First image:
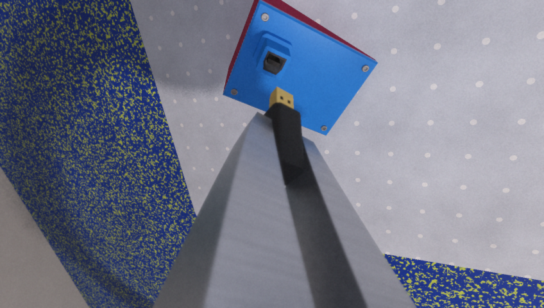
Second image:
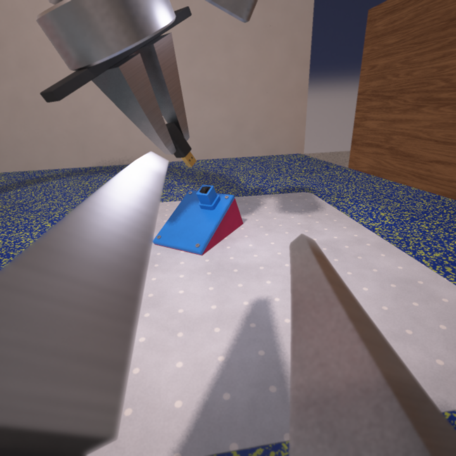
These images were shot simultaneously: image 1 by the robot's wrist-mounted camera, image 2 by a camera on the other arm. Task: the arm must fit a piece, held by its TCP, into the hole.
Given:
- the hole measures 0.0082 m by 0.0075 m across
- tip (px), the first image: [279, 96]
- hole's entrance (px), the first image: [273, 63]
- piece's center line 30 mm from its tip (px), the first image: [280, 153]
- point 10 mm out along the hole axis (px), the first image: [274, 71]
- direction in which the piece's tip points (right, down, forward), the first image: [0.01, -0.79, 0.61]
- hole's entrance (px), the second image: [204, 189]
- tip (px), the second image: [191, 164]
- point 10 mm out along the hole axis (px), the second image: [201, 181]
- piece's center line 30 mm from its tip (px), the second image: [171, 135]
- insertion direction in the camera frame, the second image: [0.24, 0.65, 0.72]
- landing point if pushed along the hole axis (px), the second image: [203, 191]
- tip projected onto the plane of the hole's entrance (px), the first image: [276, 67]
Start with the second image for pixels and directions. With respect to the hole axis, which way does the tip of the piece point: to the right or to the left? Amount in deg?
right, 11°
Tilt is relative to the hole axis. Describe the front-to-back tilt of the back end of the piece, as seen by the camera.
Leaning away from the camera
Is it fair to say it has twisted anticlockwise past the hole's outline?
No
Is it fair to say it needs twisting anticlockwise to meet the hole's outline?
Yes
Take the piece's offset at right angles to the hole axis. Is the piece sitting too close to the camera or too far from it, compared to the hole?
Too close
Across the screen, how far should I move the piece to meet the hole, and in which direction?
2.0 mm to the right
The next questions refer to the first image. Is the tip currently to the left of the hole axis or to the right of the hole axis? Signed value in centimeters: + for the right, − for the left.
+0.13
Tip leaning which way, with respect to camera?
Toward the camera.
